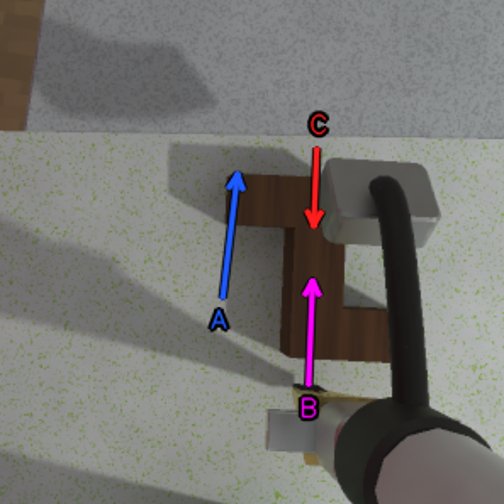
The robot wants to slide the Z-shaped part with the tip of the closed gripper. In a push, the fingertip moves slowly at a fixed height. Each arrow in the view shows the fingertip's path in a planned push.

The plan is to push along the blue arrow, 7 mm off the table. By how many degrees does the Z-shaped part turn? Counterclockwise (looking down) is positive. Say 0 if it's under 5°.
-20
